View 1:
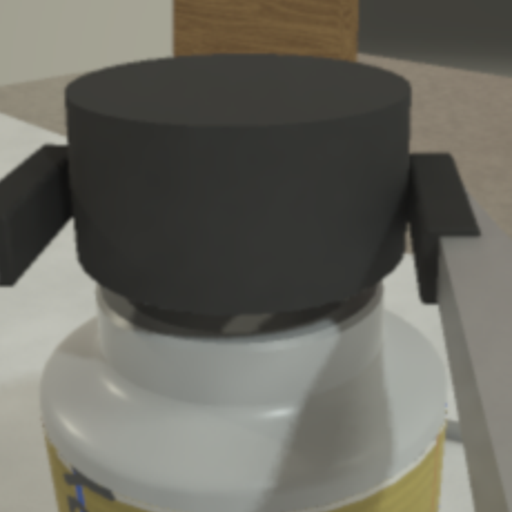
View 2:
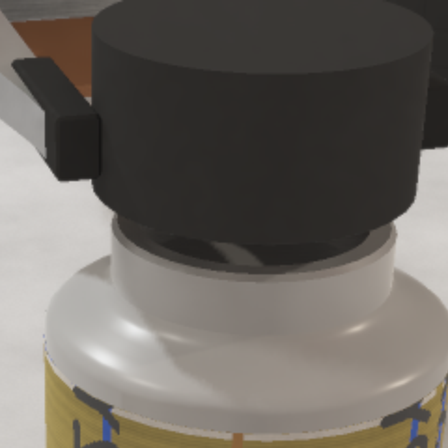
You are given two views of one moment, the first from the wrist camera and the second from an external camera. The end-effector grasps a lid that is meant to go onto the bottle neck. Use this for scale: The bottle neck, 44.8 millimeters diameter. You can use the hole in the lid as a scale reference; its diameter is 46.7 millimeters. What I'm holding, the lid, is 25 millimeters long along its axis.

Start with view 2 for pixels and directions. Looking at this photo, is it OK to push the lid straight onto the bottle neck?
Yes. It's lined up and straight, so guide it straight on.
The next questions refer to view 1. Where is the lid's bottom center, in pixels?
[240, 242]
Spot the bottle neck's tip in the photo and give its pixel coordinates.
[239, 277]
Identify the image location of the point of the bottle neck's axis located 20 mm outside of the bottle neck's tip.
[235, 153]
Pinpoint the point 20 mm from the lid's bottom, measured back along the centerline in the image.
[238, 114]
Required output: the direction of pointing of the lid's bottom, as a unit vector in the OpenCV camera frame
[-0.02, 0.98, 0.21]
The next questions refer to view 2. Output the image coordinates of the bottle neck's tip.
[253, 219]
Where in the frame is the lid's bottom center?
[252, 184]
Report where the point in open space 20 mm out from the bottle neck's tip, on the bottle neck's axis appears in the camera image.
[260, 95]
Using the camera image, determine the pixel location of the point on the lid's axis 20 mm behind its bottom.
[259, 56]
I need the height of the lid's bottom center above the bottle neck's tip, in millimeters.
6.0 mm
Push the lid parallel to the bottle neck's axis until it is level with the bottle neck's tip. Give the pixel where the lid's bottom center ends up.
[250, 220]
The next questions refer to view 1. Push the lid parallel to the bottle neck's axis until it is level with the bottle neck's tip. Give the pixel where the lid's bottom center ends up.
[241, 277]
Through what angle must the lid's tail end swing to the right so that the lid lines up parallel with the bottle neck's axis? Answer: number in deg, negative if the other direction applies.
0
